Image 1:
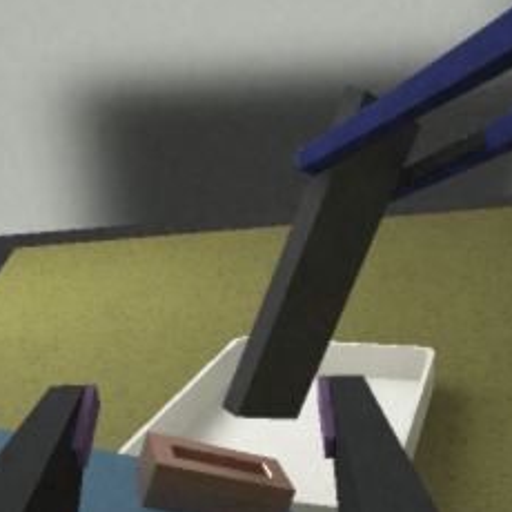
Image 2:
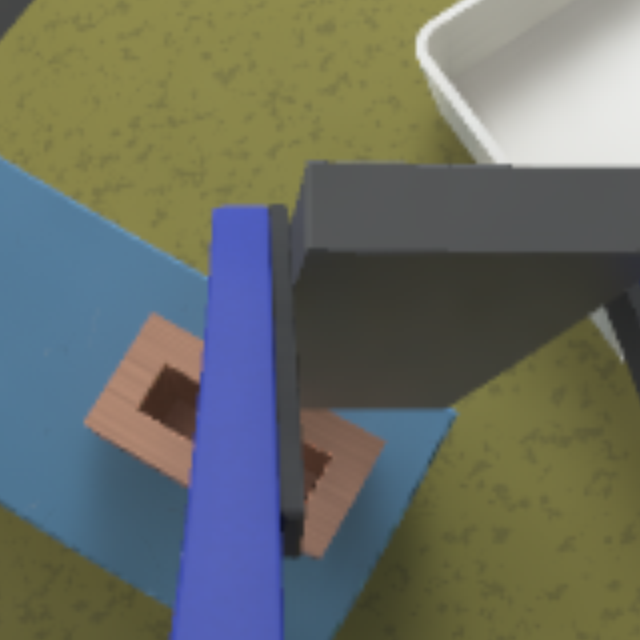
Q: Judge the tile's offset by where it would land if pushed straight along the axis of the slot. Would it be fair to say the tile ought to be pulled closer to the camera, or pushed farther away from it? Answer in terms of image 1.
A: pulled

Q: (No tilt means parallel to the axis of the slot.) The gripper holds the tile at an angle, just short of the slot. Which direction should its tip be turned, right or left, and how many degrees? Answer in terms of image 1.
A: Right, 2 degrees

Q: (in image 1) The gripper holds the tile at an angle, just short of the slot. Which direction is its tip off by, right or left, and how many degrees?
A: Left, 2 degrees

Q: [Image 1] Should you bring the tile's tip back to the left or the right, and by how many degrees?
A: The right, 2°

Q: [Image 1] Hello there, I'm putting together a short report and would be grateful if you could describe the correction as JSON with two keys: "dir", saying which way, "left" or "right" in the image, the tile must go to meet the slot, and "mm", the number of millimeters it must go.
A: {"dir": "left", "mm": 6.4}
